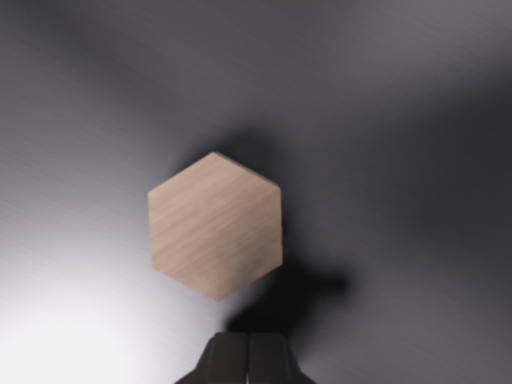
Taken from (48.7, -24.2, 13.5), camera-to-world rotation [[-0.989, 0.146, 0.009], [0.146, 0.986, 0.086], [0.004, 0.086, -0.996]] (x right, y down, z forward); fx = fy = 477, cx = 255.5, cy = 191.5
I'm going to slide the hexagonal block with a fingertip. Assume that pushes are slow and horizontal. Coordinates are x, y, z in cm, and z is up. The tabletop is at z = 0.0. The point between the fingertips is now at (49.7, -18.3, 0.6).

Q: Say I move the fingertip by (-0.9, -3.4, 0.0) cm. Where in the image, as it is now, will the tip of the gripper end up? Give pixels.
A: (262, 241)

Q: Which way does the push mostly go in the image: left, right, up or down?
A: up

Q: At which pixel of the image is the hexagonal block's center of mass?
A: (218, 223)

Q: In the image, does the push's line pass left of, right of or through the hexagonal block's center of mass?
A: Right of it

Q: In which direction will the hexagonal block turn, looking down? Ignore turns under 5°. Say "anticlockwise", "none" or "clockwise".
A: anticlockwise
